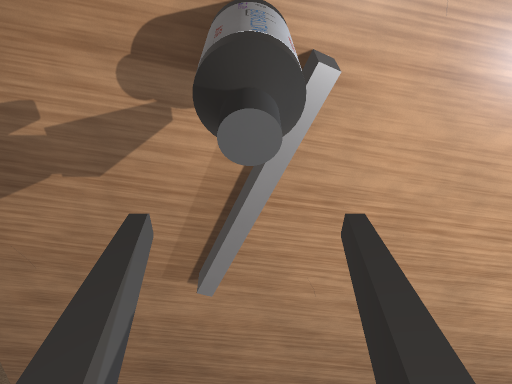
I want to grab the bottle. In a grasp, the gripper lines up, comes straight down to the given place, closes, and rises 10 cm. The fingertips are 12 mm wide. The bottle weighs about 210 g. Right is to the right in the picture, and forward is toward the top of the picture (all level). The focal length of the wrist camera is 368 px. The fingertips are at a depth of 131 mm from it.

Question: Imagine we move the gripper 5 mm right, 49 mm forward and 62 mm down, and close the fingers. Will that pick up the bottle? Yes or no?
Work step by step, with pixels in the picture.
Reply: Open fingertips: (175, 29) and (342, 31)
Their height above the table: 119 mm
Way in: clear.
Between the pads: nothing. They close 19 mm to the side of it.
Answer: No

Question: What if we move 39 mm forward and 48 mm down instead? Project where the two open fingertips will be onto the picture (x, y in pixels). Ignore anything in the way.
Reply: (159, 66) and (332, 68)

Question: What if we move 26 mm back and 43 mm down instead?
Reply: (179, 201) and (317, 202)
